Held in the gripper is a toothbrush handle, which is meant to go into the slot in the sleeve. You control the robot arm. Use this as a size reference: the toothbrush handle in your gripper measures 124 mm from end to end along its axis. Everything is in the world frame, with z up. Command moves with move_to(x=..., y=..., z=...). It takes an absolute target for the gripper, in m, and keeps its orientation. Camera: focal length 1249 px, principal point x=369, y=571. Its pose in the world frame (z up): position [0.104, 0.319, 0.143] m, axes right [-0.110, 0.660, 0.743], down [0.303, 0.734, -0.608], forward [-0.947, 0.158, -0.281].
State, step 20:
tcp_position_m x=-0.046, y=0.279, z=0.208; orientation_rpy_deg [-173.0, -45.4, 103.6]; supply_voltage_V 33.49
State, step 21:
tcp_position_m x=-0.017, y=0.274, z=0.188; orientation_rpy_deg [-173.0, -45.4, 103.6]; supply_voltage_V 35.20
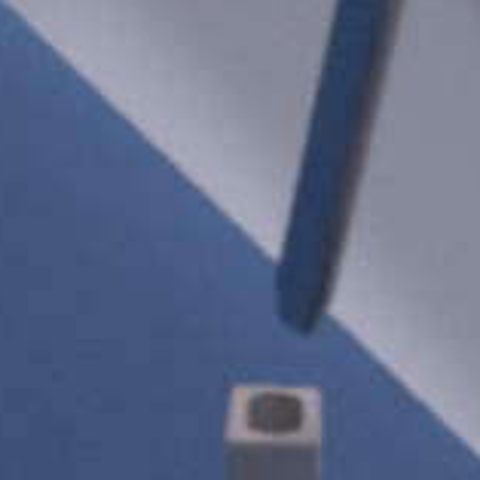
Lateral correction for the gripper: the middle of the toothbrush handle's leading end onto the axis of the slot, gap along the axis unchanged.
move_to(x=-0.016, y=0.273, z=0.187)
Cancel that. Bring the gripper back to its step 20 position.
move_to(x=-0.046, y=0.279, z=0.208)
